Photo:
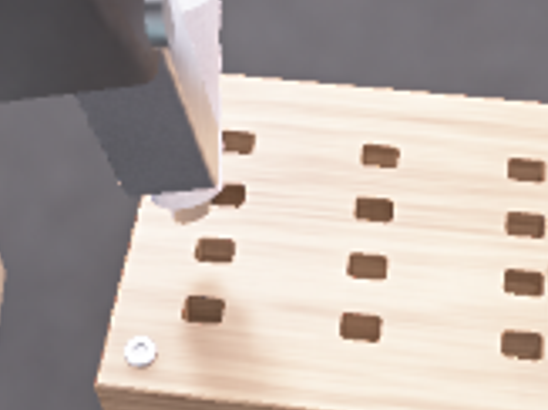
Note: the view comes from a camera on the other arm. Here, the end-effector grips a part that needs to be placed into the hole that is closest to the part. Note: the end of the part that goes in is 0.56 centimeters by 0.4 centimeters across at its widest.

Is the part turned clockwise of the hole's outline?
No.
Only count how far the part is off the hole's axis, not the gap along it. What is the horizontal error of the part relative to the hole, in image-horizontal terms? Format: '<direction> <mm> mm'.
left 3 mm
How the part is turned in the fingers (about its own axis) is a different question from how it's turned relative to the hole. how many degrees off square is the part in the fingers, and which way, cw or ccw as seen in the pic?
21° ccw
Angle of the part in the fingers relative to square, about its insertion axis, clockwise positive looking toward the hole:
-21°
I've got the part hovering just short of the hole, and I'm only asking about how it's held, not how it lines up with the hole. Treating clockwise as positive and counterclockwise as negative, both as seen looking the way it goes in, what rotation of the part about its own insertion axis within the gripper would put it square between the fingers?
21°
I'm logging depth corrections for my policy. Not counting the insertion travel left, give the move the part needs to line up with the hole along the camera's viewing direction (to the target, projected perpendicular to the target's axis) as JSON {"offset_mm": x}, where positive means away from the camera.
{"offset_mm": -1}
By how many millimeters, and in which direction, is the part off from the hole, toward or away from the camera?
1 mm away from the camera
